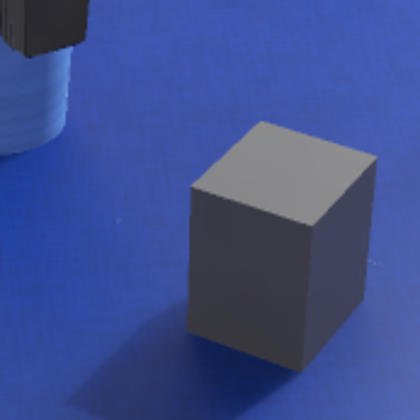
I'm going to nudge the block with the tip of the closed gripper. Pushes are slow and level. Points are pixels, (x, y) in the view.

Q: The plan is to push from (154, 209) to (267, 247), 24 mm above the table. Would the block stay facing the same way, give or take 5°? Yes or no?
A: No
